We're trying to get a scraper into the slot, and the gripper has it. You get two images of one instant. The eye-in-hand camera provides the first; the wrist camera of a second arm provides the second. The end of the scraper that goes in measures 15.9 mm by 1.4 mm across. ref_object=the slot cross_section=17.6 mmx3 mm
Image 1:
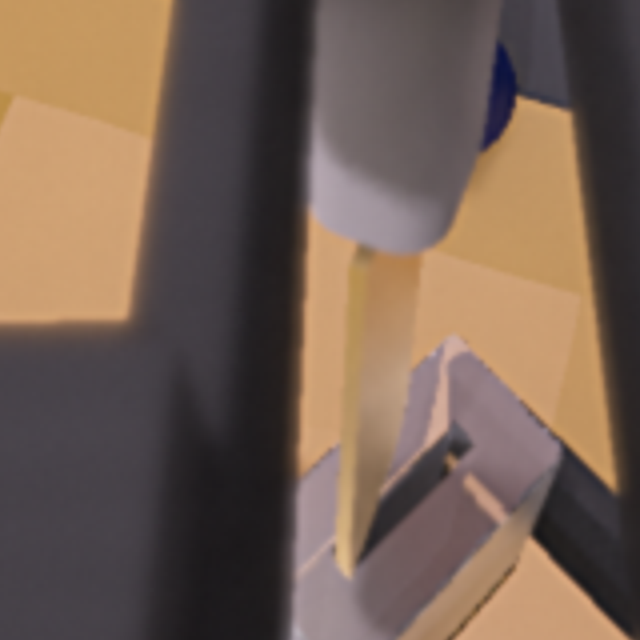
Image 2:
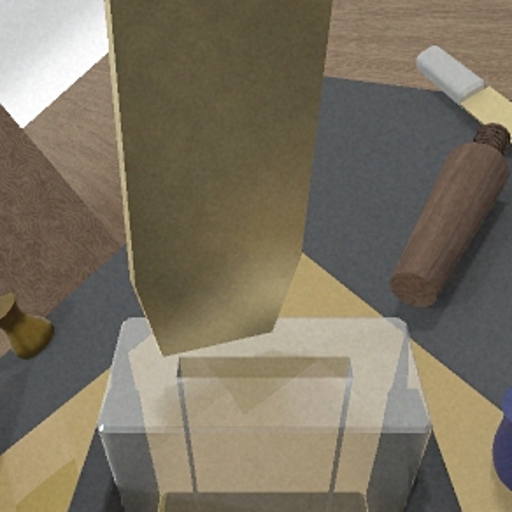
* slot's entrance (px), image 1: (405, 495)
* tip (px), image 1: (369, 515)
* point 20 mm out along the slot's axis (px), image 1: (421, 419)
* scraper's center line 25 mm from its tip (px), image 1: (380, 381)
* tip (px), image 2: (218, 342)
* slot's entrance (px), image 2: (264, 367)
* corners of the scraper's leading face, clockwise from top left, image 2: (160, 353), (269, 328), (272, 332), (162, 357)
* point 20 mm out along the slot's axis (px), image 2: (266, 172)
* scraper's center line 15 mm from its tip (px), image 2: (221, 188)
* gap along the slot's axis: 3 mm
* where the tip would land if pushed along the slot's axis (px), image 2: (219, 363)
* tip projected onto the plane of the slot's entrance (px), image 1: (368, 524)

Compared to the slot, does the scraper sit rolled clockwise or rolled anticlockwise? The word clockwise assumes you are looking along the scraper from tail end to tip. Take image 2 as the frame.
anticlockwise

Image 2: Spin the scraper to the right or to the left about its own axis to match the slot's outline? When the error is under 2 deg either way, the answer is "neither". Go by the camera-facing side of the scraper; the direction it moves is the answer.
left

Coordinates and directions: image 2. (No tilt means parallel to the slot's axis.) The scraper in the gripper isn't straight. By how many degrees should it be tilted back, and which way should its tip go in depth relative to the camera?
5.8°, tip away from the camera

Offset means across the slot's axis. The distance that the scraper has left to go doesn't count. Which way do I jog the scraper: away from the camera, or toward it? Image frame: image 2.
toward

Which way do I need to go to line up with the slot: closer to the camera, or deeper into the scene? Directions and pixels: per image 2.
Closer to the camera.

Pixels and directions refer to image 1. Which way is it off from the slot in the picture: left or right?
Left

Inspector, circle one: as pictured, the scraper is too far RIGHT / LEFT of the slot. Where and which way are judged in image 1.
Left

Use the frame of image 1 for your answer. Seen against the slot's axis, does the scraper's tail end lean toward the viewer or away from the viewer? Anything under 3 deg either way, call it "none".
away
